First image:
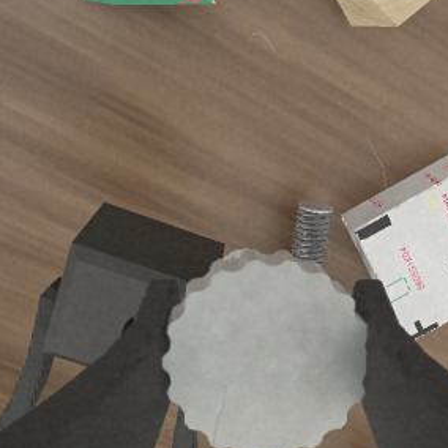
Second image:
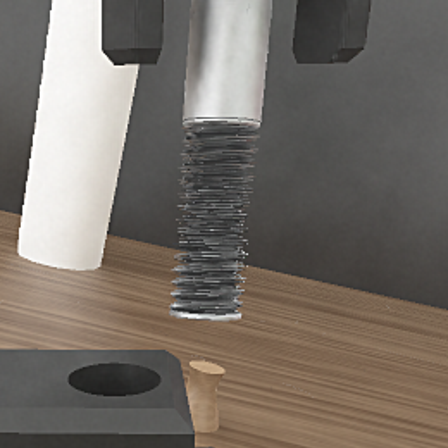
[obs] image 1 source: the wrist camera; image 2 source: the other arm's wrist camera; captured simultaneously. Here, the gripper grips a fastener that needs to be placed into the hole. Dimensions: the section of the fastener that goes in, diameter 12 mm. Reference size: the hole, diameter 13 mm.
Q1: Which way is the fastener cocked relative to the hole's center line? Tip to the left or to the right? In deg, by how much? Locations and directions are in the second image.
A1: Left, 2°

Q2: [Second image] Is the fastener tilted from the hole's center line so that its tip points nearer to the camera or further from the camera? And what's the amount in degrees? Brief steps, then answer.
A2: If it were straight, the fastener would be seen about 74° from end-on
It's seen about 84° from end-on
Its back end leans 84 - 74 = 10° further from the camera, so its tip points nearer to the camera
=> Nearer, 10°

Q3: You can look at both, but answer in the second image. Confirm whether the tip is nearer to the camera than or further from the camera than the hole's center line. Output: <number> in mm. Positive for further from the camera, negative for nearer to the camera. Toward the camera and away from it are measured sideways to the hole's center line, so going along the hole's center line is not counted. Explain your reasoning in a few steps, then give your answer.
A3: The second image: tip at (205,316), hole at (114,378)
The first image: tip at (244,275), hole at (150,339)
Let g be the gap along the axis, d the offset away from the second image's camera, and s the offset to the right in the second image
s ≈ 13.1 mm
In the second image it looks 10.1 mm out along the axis: 0.93 g + 0.35 d - 0.02 s = 10.1
In the first image it looks -19.1 mm out along the axis: 0.45 g - 0.89 d + 0.03 s = -19.1
Solving: g = 2.4 mm, d = 23.1 mm
=> 23.1

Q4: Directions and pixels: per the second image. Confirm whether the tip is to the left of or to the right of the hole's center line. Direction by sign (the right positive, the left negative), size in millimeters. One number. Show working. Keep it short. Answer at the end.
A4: Tip at (205,316), hole at (114,378)
Gap along the axis ≈ 2.3 mm
Pushed straight in, it lands at (204,330)
Its miss has a component of 87.4 px to the right
Scale that way ≈ 6.65 px/mm
Offset = 87.4 / 6.65 = 13.1 mm
=> 13.1
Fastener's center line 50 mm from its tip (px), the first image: (264,346)
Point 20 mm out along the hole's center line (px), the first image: (134,382)
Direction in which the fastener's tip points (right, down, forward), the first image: [-0.10, -0.26, 0.96]
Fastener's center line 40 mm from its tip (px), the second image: (228,42)
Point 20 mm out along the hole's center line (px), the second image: (115,232)
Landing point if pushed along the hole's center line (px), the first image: (245,271)

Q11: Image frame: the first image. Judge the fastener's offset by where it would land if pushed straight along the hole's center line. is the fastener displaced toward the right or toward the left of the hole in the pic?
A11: toward the right

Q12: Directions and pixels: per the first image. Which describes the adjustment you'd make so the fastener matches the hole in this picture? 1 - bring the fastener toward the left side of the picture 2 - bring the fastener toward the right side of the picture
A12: 1
